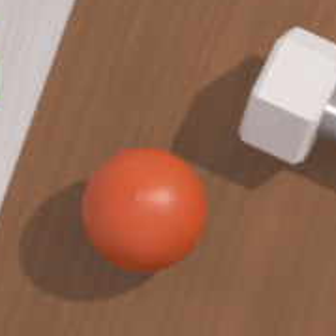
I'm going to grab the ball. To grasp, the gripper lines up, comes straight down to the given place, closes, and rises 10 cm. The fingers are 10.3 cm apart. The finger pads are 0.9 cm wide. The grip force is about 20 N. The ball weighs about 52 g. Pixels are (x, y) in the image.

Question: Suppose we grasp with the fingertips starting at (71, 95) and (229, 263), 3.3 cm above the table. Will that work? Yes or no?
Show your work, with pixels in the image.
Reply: Way in: clear.
The fingers overlap it by 2.1 cm from their tips.
Width at the pads: 5.1 cm
Once gripped, the pads press on it about 20° from head-on.
Weight: about 52 g
Center of mass: (144, 209), 1.1 cm horizontally from the middle of where it's gripped
The pads can hold that.
Answer: Yes
